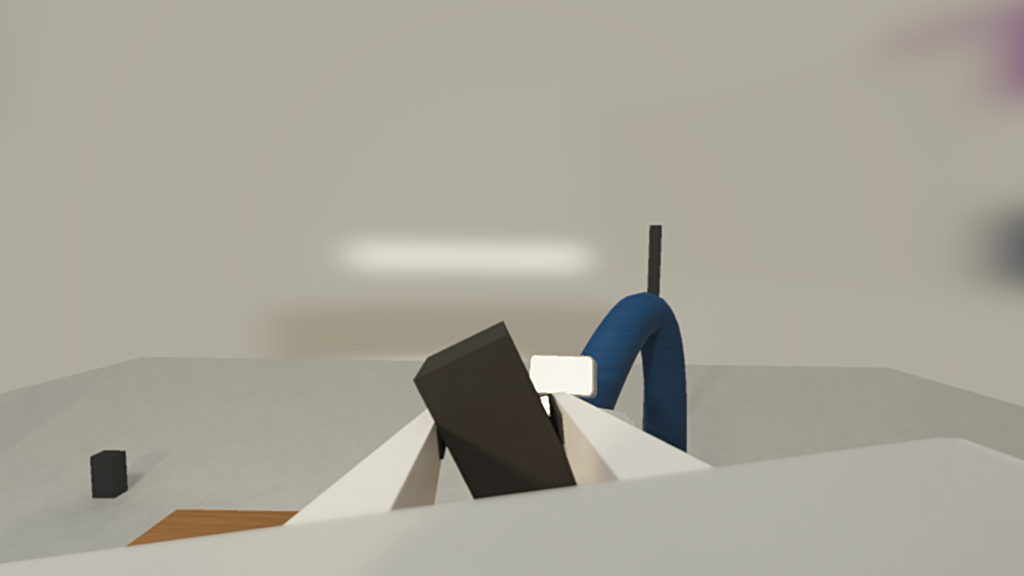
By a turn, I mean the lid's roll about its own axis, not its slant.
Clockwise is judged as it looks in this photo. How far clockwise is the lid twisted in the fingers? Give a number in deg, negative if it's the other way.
-20
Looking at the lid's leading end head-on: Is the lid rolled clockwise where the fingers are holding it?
yes
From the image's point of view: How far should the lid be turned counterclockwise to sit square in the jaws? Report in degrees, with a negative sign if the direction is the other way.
-20
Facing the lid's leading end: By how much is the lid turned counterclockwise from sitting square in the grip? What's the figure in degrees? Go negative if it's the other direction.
-20
